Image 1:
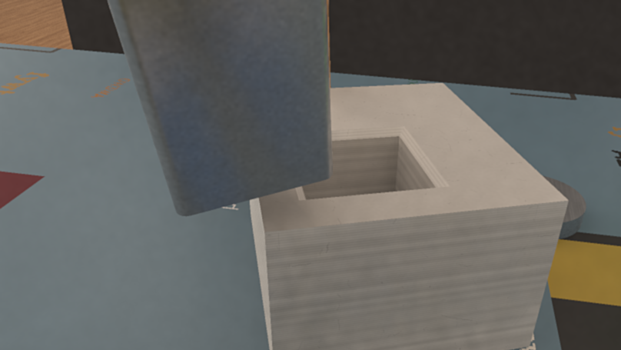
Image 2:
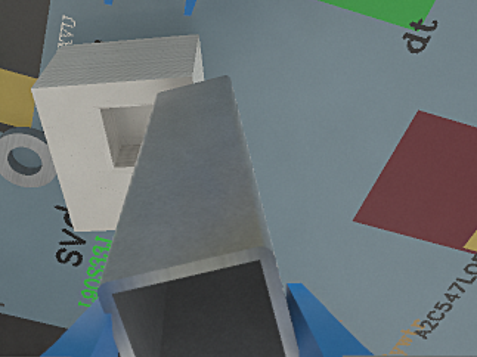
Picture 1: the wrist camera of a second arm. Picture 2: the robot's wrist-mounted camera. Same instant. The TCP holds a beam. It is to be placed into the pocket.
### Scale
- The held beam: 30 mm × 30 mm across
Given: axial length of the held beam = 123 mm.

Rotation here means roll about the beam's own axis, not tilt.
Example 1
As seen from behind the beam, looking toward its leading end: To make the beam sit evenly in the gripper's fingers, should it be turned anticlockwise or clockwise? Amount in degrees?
14 deg clockwise
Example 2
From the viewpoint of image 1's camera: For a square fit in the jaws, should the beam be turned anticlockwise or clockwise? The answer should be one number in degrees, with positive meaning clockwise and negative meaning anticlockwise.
14
